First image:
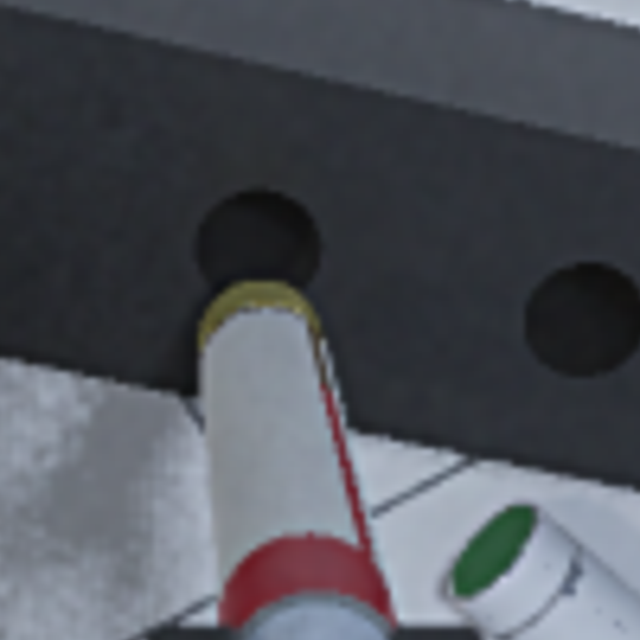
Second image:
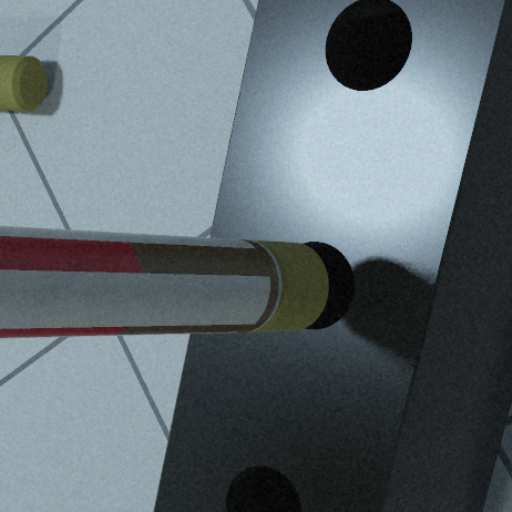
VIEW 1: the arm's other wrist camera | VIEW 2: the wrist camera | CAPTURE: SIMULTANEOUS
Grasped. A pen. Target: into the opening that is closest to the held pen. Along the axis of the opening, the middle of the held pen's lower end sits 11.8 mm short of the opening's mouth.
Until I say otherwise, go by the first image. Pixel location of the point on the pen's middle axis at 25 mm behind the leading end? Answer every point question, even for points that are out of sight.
[272, 412]

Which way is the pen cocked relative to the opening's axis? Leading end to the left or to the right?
left

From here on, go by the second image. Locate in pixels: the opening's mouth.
[313, 285]

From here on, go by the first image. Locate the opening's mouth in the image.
[258, 249]

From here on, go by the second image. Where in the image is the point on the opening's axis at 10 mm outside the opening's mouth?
[276, 286]

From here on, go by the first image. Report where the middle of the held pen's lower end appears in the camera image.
[260, 337]

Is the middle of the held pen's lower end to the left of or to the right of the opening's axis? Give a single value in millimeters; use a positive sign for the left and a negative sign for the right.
0

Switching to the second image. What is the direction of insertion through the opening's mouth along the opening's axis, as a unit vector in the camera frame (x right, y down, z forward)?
[0.61, -0.05, 0.79]

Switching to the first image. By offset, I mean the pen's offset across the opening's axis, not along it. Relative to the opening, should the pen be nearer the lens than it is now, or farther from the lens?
Nearer

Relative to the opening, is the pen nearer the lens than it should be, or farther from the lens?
Farther

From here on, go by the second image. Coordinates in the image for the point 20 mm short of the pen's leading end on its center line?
[184, 285]

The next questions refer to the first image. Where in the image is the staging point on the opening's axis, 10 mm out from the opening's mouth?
[260, 291]

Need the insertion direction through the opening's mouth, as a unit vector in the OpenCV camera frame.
[-0.04, -0.41, 0.91]

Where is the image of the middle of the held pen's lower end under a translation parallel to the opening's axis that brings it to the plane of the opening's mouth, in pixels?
[257, 286]

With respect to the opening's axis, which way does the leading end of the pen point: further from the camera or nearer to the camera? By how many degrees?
9.8° further

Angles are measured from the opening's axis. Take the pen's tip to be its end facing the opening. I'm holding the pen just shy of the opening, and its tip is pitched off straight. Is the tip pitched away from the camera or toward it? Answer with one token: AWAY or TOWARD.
AWAY

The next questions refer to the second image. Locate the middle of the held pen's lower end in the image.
[296, 287]

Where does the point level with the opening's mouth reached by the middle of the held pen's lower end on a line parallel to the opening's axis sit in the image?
[339, 286]
